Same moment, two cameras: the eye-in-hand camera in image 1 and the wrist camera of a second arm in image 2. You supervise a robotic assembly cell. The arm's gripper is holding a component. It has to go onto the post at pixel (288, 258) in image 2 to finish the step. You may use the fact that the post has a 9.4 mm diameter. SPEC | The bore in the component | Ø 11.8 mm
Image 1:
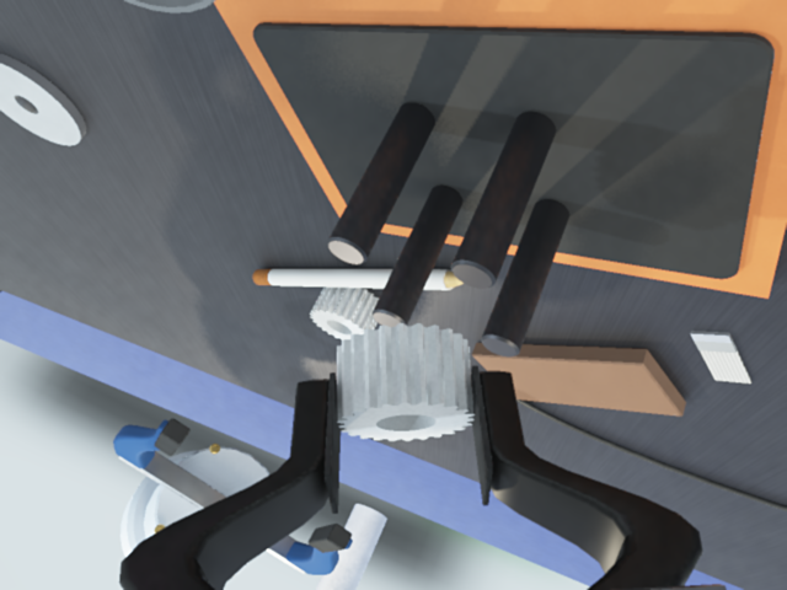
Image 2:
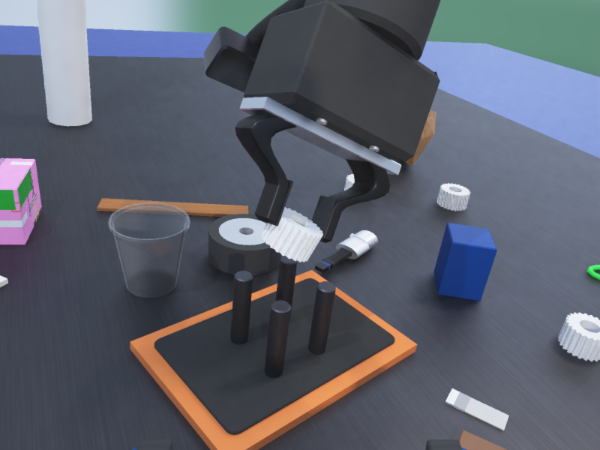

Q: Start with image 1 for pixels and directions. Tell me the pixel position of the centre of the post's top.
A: x=472, y=276

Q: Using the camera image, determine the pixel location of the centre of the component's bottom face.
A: x=403, y=349

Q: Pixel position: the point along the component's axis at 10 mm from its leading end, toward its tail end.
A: x=405, y=396

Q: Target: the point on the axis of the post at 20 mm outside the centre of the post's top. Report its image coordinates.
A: x=434, y=364

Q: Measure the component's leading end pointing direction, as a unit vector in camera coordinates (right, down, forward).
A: [-0.05, -0.90, 0.44]

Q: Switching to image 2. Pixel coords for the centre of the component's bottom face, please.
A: x=284, y=246

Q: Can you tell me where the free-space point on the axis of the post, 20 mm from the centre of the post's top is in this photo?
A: x=292, y=226

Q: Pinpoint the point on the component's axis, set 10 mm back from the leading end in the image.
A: x=294, y=229

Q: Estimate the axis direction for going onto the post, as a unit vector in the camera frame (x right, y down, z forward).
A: [-0.11, 0.88, 0.47]

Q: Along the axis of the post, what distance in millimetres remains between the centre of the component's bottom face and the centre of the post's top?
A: 15.3 mm

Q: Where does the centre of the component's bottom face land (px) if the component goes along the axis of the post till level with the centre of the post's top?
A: x=281, y=272

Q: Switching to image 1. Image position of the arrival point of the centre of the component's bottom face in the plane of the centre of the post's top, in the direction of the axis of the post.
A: x=430, y=288

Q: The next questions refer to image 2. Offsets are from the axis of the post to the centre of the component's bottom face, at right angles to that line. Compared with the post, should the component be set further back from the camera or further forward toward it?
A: Further back

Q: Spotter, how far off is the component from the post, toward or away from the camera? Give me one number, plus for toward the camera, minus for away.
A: +13.6 mm

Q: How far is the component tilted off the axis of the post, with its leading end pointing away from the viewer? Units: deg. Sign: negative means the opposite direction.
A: -11

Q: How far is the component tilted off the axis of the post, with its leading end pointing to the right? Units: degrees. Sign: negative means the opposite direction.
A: -23

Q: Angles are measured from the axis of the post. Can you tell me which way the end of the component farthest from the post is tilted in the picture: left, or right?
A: Right

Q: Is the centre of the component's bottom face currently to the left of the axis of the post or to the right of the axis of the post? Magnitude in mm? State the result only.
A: 2.9 mm left

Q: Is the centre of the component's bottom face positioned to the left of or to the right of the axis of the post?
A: left

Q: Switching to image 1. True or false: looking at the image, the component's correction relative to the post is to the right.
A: True

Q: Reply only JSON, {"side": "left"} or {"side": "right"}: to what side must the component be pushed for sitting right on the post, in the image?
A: {"side": "right"}
